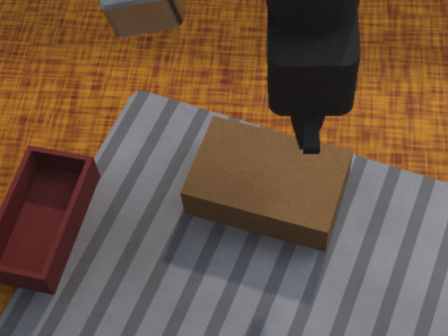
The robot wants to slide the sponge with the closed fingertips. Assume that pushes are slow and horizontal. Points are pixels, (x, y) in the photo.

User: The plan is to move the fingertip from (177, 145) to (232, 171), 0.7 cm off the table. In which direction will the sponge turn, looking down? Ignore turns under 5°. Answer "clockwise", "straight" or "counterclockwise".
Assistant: straight
